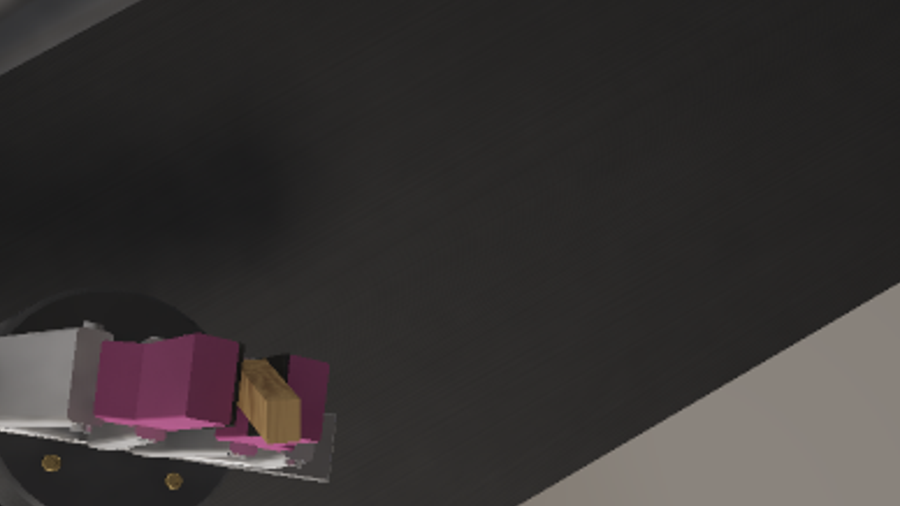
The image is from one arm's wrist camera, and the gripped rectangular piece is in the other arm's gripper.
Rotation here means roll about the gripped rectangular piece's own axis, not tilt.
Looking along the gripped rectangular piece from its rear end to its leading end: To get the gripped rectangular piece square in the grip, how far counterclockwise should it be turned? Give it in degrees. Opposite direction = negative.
16
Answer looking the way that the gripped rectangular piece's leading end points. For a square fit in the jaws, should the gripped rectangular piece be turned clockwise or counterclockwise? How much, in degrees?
Counterclockwise, 16°
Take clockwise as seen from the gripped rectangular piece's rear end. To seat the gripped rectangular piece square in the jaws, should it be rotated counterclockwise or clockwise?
Counterclockwise
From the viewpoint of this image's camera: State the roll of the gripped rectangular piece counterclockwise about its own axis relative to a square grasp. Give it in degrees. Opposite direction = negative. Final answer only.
16
